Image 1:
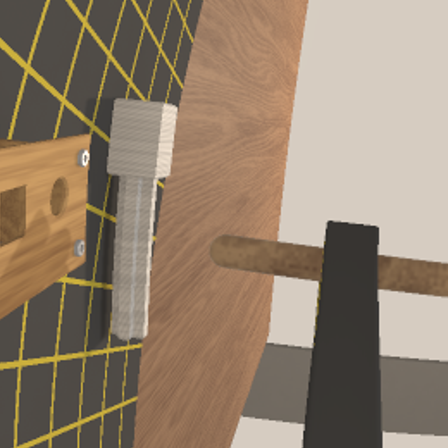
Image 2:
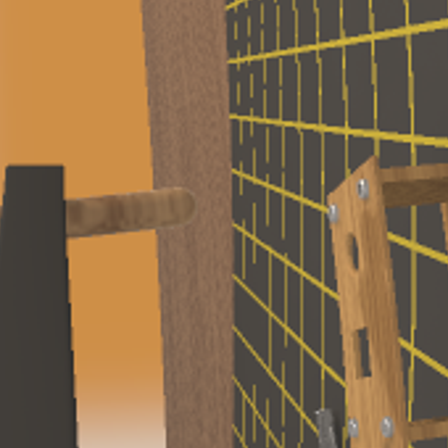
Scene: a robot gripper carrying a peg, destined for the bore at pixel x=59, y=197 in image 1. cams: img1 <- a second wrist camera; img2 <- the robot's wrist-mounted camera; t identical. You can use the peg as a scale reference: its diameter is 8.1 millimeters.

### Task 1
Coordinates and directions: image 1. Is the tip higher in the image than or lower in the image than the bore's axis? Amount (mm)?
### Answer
7.0 mm lower
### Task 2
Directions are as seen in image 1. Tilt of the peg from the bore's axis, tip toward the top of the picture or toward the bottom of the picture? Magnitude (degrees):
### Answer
0.7 degrees up
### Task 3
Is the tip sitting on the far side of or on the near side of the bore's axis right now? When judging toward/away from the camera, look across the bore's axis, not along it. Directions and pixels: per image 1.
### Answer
far side
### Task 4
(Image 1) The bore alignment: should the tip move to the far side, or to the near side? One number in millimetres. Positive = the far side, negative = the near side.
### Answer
-13.4
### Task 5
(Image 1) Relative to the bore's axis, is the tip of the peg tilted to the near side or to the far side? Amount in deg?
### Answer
3.8 degrees to the far side
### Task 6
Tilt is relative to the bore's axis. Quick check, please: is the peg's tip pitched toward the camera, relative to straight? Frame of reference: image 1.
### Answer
No
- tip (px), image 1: [210, 248]
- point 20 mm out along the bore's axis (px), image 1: [137, 208]
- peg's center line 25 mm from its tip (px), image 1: [311, 263]
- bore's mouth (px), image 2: [351, 254]
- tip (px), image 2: [197, 204]
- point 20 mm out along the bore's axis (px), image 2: [263, 261]
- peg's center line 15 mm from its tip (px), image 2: [124, 213]
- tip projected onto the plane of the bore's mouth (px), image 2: [359, 193]
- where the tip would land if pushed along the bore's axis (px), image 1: [77, 230]
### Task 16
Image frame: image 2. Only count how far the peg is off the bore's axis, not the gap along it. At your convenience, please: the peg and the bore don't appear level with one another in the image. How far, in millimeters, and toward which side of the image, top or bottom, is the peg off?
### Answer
Toward the top, 13.0 mm
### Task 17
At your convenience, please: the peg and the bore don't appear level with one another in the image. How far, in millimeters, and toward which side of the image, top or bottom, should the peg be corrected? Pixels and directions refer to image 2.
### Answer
Toward the bottom, 13.0 mm
